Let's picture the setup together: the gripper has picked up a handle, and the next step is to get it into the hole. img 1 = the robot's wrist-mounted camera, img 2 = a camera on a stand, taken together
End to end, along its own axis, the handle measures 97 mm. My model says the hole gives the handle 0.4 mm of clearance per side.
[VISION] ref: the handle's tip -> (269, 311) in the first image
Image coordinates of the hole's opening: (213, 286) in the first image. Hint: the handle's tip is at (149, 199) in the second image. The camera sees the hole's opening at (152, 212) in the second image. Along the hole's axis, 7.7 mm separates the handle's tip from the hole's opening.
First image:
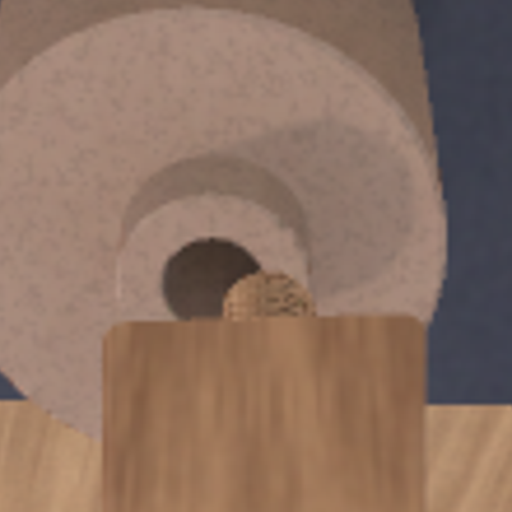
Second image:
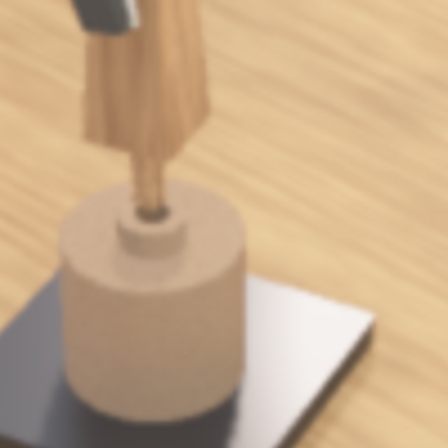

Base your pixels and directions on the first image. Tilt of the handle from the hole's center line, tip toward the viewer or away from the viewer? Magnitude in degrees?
0°

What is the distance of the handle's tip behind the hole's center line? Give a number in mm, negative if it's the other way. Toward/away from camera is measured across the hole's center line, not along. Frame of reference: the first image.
-2.0

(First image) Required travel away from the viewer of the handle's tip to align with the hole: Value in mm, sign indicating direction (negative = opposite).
2.0

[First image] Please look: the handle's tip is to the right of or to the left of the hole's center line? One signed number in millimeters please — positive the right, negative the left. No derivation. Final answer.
4.8

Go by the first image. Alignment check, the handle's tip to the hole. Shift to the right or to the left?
Left

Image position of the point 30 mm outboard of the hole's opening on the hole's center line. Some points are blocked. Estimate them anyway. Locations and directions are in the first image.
(204, 482)

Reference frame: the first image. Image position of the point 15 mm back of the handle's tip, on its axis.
(269, 409)

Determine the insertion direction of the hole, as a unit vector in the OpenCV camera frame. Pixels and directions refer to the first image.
[0.00, -0.64, 0.77]

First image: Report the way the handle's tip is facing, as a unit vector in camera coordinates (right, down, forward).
[0.00, -0.64, 0.77]

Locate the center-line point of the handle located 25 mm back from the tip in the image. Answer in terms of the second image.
(146, 112)

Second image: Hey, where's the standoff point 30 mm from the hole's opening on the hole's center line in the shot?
(149, 108)

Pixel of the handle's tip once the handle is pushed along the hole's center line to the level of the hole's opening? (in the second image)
(149, 225)

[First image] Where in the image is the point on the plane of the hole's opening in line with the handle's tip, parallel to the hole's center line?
(269, 266)
